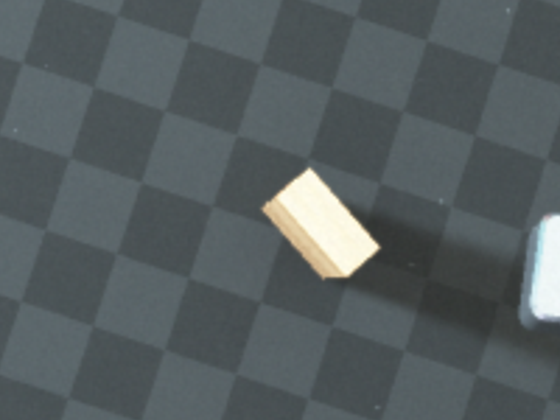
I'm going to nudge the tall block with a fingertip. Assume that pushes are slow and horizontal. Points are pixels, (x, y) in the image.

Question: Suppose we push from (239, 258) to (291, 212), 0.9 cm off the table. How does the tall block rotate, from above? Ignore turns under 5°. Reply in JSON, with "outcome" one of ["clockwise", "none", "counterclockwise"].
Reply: {"outcome": "clockwise"}
